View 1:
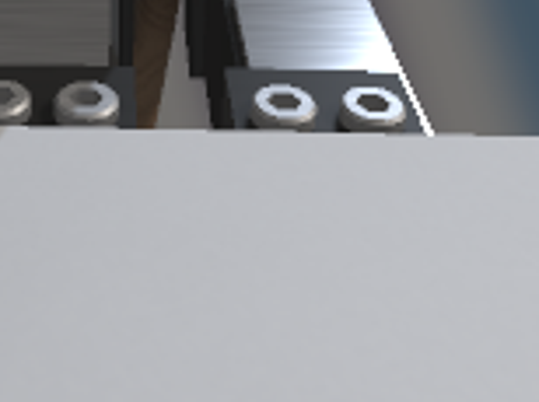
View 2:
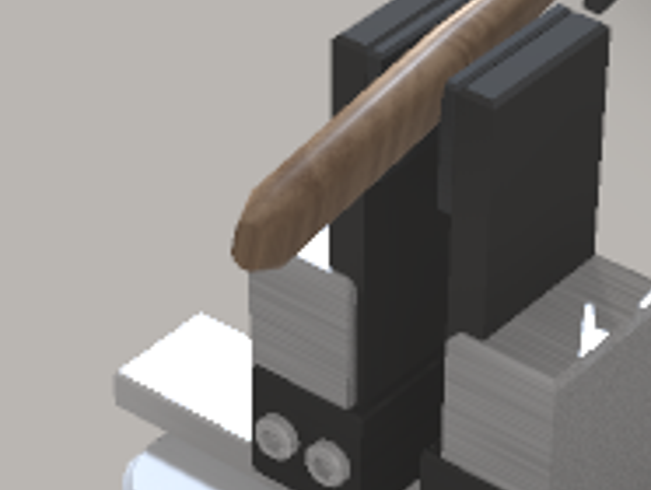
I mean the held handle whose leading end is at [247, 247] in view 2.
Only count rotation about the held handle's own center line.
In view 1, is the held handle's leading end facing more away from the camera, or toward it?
away

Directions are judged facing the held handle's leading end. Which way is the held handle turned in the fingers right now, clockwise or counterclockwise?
clockwise

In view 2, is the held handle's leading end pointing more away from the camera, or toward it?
toward
